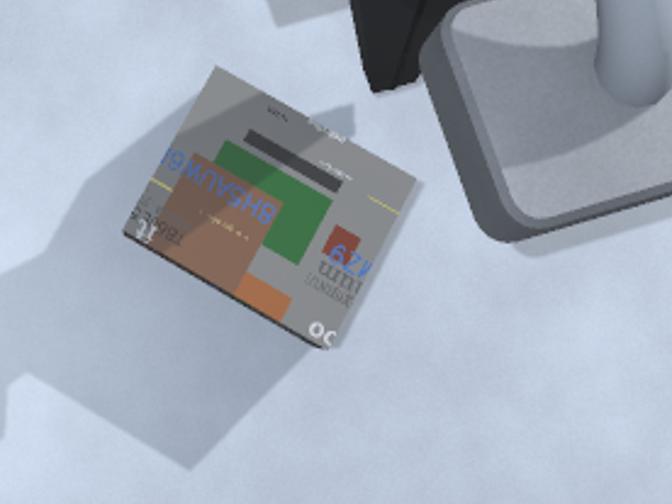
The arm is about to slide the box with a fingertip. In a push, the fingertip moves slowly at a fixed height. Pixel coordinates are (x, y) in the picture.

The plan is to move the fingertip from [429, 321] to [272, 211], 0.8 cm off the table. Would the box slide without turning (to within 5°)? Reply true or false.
true
